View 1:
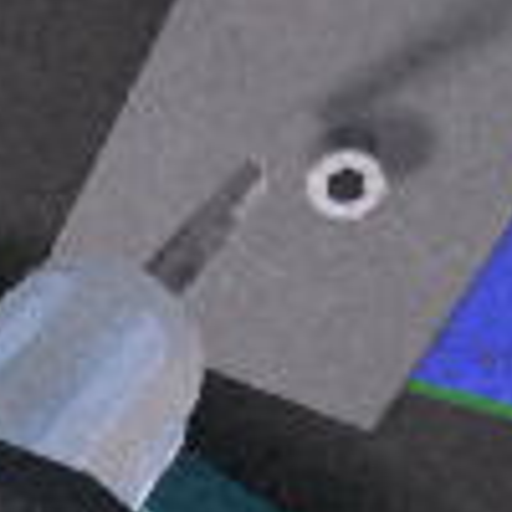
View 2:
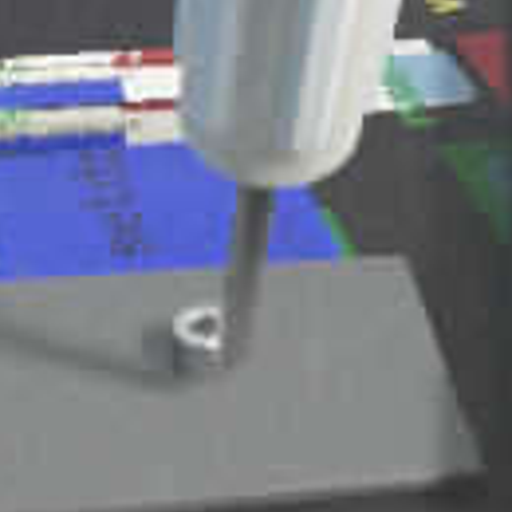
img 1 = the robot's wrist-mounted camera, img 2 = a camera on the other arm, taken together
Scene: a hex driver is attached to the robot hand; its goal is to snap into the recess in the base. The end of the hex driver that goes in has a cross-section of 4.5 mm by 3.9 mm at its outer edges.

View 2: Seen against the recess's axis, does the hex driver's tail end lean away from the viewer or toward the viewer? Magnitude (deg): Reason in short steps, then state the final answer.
If it were straight, the hex driver would be seen about 51° from end-on
It's seen about 31° from end-on
Its tail end leans 51 - 31 = 20° toward the viewer, so its leading end points away from the viewer
Answer: toward, 20 degrees
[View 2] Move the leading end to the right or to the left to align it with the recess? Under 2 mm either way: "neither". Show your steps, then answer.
Leading end at (231, 353), recess at (205, 323)
Gap along the axis ≈ 3.8 mm
Pushed straight in, it lands at (230, 377)
Its miss has a component of 26.9 px to the right
Scale that way ≈ 7.68 px/mm
Offset = 26.9 / 7.68 = 3.5 mm
Answer: left
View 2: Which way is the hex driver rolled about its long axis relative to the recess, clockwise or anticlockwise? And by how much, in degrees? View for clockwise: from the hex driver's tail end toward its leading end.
Unclear from this view: somewhere between 7 degrees clockwise and 25 degrees anticlockwise. A closer look or another angle would help.
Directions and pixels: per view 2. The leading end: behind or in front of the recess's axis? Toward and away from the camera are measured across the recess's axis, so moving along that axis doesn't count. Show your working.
View 2: leading end at (231, 353), recess at (205, 323)
View 1: leading end at (249, 179), recess at (346, 187)
Let g be the gap along the axis, d the offset away from view 2's camera, and s the offset to the right in view 2
s ≈ 3.5 mm
In view 2 it looks -3.7 mm out along the axis: 0.79 g + 0.61 d - 0.01 s = -3.7
In view 1 it looks -10.2 mm across the axis (right is positive): 0.7 d - 0.72 s = -10.2
Solving: g = 3.8 mm, d = -11.0 mm
Answer: in front
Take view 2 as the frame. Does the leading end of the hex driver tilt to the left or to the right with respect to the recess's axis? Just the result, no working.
left
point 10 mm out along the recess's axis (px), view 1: (355, 230)
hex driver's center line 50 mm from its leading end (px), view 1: (92, 362)
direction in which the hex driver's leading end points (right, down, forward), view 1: [0.40, -0.40, 0.82]
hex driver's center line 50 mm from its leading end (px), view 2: (271, 102)
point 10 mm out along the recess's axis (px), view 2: (206, 262)
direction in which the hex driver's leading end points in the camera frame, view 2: [-0.16, 0.63, 0.76]
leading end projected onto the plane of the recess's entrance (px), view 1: (247, 163)
